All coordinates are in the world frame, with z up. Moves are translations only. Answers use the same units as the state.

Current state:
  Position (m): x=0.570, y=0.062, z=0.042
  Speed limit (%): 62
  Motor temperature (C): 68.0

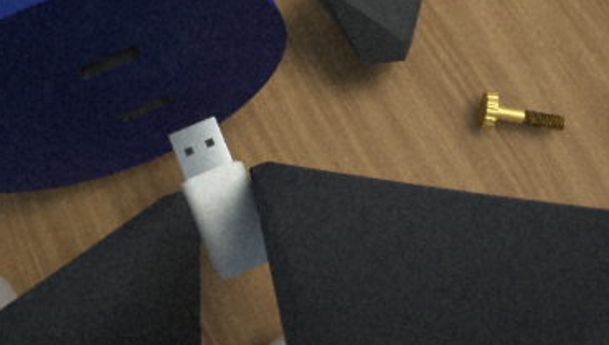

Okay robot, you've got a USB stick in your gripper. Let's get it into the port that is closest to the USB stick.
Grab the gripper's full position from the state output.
x=0.570, y=0.062, z=0.042
